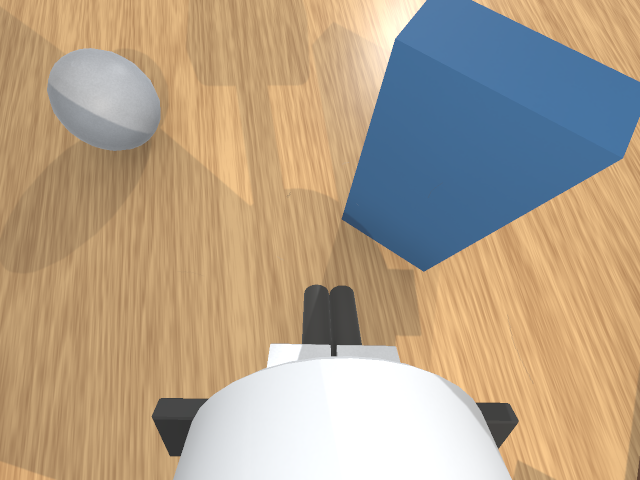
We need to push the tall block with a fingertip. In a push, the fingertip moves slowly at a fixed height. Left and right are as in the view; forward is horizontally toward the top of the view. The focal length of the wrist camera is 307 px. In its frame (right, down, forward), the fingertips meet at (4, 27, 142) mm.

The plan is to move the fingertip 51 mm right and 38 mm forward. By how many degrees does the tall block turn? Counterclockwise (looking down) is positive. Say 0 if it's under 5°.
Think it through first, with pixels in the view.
The push goes from (328, 297) to (427, 222).
In the view, it goes mostly right.
The center of mass is at (428, 182). Projected to the push's height, it's at (399, 219).
The push's line passes below the center of mass.
Pushing right, below the center of mass, turns it counterclockwise.
Answer: 42

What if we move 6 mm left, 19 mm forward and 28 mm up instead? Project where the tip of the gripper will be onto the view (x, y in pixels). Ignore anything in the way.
(317, 238)

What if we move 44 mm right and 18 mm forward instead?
(417, 261)
